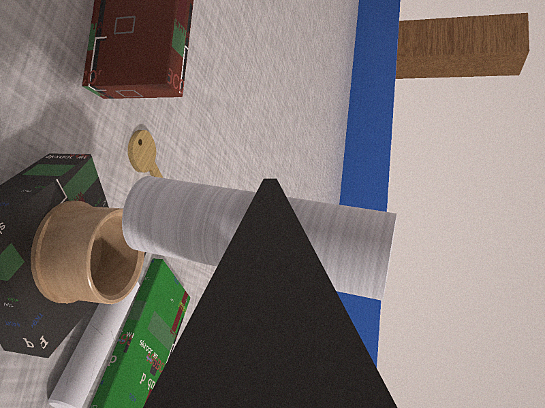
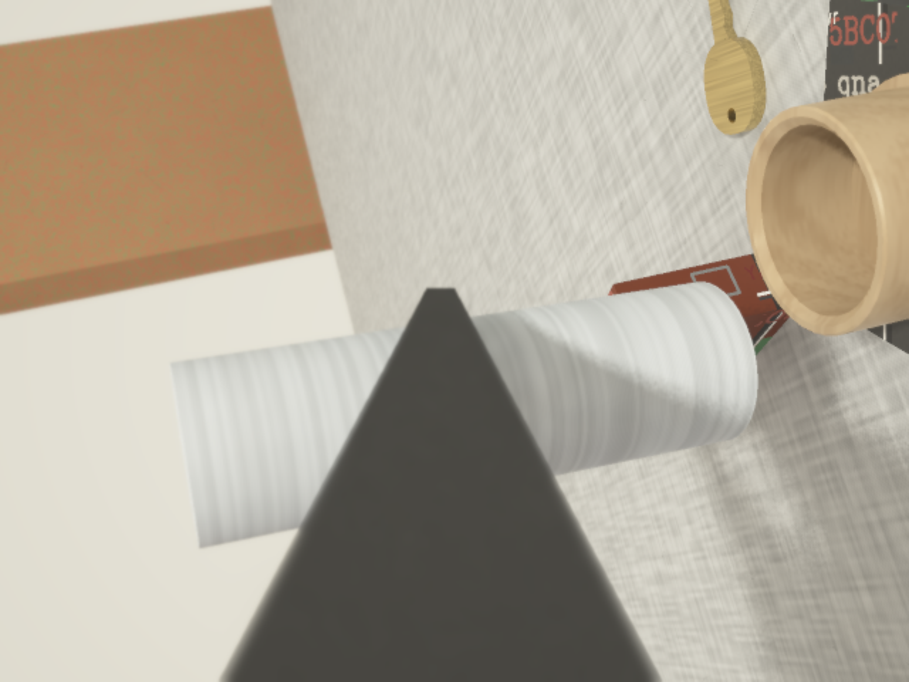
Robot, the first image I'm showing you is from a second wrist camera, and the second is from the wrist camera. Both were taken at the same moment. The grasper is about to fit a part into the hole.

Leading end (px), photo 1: [144, 213]
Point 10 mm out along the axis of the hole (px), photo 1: [140, 257]
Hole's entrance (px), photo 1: [119, 255]
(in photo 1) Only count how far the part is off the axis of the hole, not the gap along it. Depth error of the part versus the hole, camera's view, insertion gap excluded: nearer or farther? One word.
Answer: nearer
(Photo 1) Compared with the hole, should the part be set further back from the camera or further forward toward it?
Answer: Further back
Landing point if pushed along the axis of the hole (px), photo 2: [800, 339]
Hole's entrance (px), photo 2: [807, 223]
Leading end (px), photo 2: [709, 361]
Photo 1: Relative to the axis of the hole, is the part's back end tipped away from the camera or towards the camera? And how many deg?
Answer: Away, 1°
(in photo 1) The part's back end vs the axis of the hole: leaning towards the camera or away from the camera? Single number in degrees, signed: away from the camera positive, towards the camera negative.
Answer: 1
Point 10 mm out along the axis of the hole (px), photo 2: [753, 235]
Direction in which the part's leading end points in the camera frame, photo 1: [-0.95, -0.15, 0.28]
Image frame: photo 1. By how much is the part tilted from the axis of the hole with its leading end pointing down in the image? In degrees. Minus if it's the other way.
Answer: -6
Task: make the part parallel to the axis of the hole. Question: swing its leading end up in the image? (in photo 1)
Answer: No
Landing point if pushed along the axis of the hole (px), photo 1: [103, 210]
